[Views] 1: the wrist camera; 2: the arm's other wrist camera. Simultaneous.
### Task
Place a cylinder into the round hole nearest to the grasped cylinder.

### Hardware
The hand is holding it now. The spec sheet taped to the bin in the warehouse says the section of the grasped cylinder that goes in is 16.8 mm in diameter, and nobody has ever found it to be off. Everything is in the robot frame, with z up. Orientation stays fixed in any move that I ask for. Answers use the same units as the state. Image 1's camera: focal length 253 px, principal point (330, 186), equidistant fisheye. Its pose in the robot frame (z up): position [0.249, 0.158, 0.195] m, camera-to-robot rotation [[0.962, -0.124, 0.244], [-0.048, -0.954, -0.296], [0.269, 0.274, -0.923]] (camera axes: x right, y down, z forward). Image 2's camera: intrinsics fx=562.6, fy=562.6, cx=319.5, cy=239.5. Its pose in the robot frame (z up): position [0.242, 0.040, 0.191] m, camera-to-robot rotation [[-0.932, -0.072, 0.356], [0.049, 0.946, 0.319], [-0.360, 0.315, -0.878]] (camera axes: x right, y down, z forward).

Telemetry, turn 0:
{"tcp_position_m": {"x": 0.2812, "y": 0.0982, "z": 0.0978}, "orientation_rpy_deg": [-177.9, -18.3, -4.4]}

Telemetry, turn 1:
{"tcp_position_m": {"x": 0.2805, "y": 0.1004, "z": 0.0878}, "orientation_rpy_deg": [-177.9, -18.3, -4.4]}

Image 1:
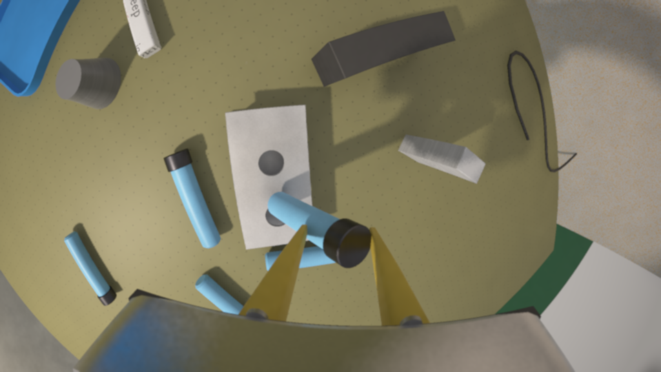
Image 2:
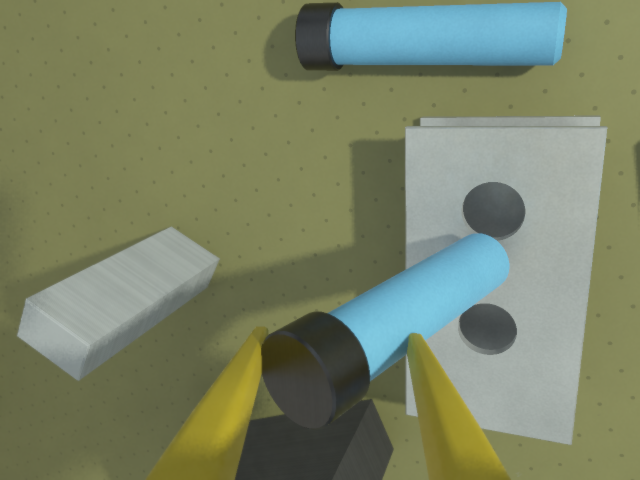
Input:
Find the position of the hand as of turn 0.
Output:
{"x": 0.2812, "y": 0.0982, "z": 0.0978}
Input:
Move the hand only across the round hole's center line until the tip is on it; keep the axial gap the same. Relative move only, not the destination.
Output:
{"x": -0.0011, "y": -0.0121, "z": 0.0000}
